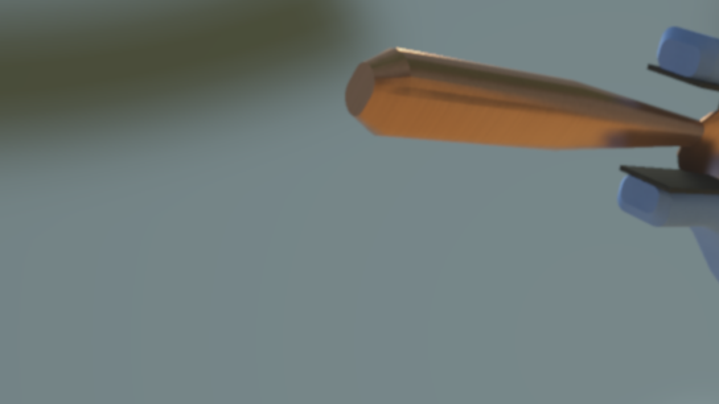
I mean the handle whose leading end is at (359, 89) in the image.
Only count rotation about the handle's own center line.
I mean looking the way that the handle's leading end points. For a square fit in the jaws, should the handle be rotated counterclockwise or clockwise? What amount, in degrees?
32 degrees clockwise

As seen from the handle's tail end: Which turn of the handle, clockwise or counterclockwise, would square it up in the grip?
clockwise

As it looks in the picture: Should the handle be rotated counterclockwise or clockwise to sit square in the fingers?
counterclockwise
